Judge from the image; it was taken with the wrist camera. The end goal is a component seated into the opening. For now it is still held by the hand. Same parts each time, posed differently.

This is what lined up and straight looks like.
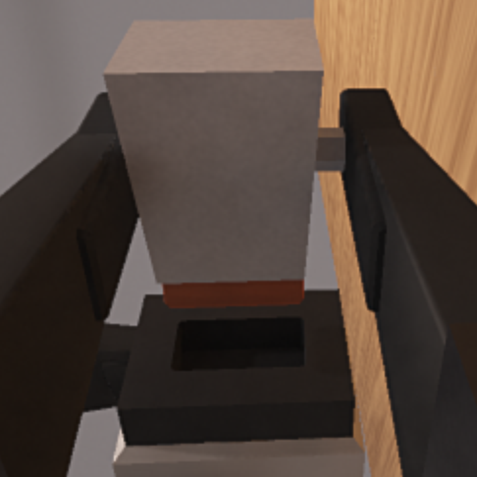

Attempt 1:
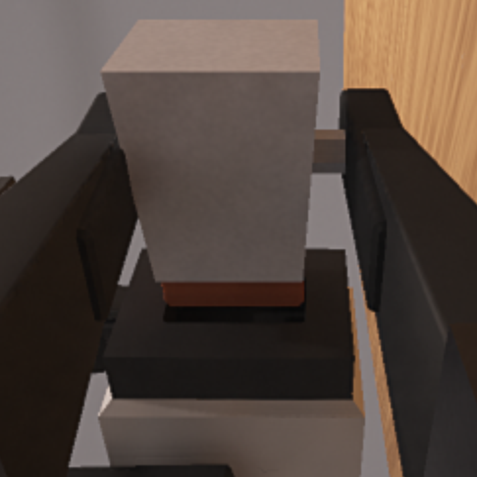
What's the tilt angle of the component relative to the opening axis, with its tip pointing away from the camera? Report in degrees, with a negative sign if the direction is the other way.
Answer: 0
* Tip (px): (237, 284)
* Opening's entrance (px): (237, 297)

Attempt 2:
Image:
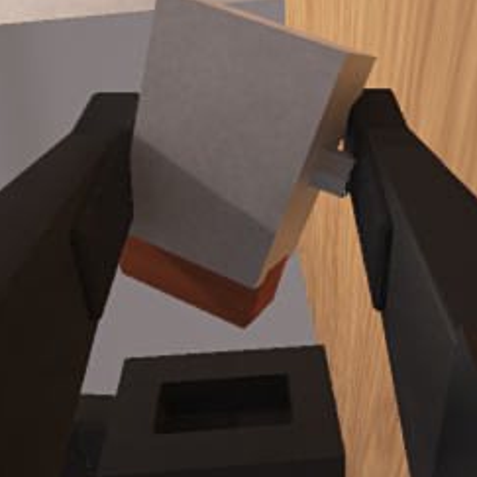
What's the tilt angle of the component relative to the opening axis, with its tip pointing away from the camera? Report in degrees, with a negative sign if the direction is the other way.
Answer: -6
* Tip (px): (196, 289)
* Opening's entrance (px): (224, 402)

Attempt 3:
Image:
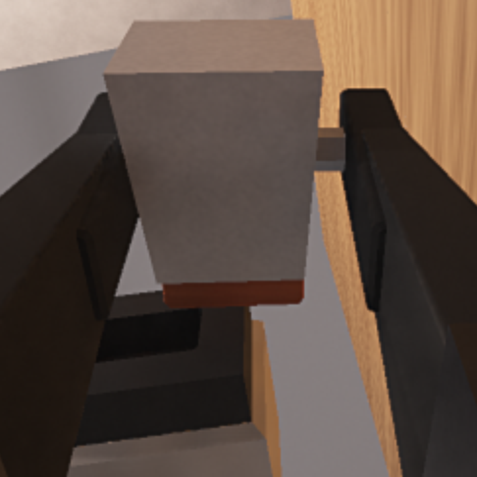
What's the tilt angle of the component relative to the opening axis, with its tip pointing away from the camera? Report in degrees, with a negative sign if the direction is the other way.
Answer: 10
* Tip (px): (236, 284)
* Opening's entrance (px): (130, 336)

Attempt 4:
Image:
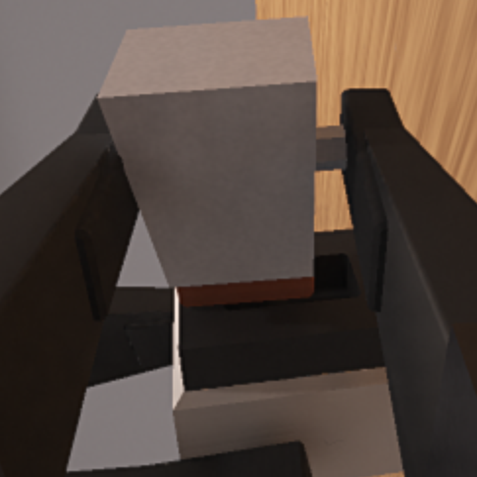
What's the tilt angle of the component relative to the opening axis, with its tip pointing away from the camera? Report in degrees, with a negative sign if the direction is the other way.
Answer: 5
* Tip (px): (248, 279)
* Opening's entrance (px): (289, 280)

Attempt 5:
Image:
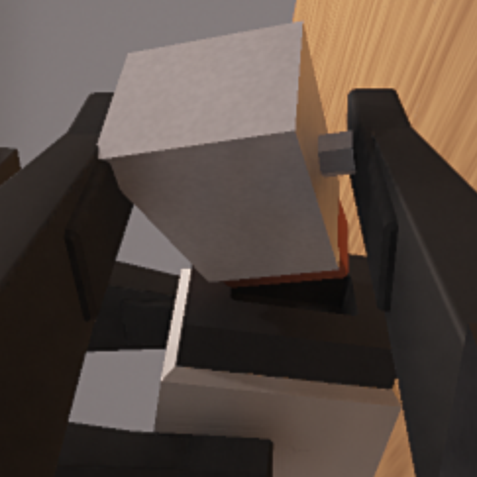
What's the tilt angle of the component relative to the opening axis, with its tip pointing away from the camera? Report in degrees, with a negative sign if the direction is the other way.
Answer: 27
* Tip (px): (288, 256)
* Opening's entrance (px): (294, 286)

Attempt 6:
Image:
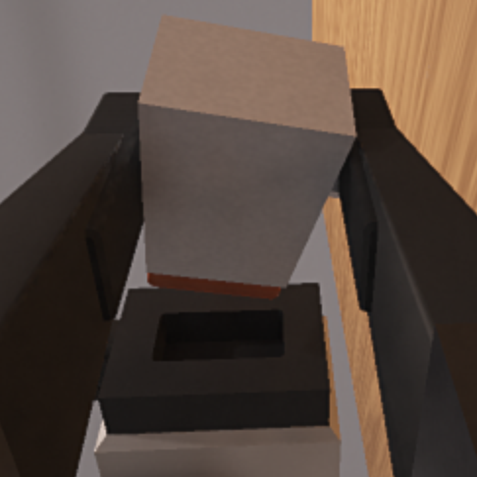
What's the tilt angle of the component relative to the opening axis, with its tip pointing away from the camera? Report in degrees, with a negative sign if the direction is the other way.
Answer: 14
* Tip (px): (215, 268)
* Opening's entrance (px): (220, 334)

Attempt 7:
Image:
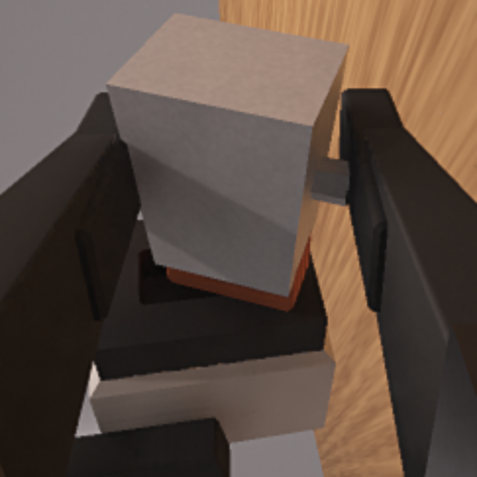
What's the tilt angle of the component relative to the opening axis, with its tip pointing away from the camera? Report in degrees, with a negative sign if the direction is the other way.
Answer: -3
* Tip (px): (239, 273)
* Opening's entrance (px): (206, 269)
